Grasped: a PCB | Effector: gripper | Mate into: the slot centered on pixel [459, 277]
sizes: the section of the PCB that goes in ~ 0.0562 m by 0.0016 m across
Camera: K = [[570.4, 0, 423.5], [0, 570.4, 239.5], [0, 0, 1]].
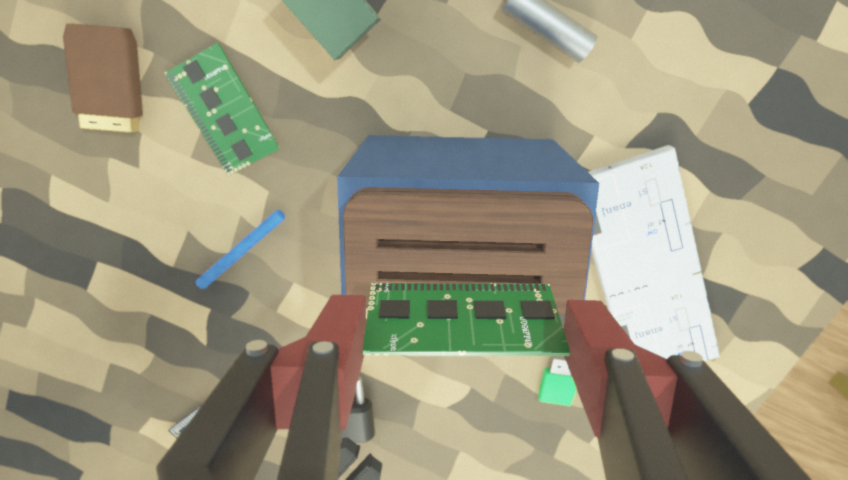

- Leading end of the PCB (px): [460, 285]
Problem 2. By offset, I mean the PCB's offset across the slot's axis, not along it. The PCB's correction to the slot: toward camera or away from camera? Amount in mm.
Away from camera, 5.8 mm.
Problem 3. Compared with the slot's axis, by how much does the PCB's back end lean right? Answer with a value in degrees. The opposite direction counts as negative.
1
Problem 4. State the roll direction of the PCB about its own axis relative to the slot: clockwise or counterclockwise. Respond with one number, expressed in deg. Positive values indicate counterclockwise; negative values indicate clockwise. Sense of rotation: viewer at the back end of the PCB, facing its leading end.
0
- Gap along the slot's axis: 18.9 mm
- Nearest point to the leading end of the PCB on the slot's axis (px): [460, 301]
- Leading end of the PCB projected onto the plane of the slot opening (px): [458, 262]
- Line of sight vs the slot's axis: 24 degrees
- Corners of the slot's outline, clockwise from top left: [377, 271], [541, 276], [541, 284], [377, 279]
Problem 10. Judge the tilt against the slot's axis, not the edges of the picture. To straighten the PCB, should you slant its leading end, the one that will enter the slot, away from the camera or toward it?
away
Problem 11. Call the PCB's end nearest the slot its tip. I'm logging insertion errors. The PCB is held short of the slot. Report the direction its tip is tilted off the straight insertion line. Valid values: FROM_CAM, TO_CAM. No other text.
TO_CAM
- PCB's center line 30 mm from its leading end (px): [466, 351]
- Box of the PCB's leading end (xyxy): [374, 282, 546, 287]
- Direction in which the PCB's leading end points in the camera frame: [0.00, -0.53, 0.85]
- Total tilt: 12 degrees
